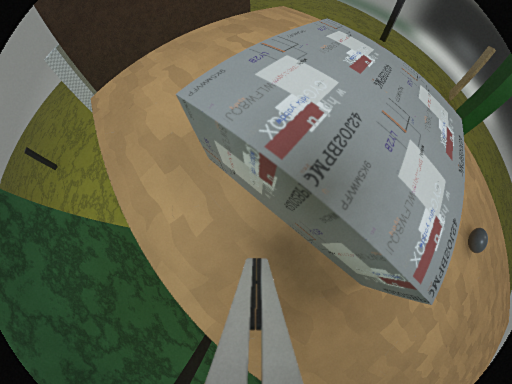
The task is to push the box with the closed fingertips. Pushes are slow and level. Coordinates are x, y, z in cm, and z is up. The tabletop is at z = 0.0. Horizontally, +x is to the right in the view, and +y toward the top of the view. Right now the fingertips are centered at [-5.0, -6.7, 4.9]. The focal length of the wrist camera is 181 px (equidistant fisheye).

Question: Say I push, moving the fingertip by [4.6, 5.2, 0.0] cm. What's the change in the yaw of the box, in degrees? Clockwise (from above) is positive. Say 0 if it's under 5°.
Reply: 0

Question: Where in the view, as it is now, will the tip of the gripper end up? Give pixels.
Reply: [332, 167]

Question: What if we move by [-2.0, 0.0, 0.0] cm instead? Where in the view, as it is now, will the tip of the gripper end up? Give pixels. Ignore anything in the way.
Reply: [218, 260]
